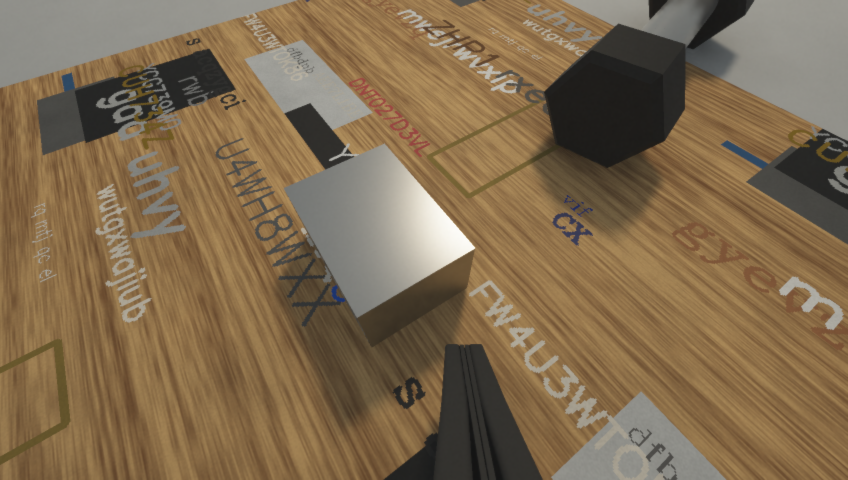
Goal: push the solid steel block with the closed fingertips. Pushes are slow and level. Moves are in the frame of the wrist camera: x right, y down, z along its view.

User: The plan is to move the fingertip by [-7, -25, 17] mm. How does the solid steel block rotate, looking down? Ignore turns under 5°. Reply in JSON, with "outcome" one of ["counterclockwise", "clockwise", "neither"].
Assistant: {"outcome": "counterclockwise"}

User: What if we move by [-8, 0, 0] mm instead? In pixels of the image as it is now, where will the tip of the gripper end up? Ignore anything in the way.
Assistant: [436, 360]

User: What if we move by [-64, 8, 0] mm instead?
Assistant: [244, 387]

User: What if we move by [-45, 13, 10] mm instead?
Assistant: [319, 389]

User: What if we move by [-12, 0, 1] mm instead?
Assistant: [423, 359]
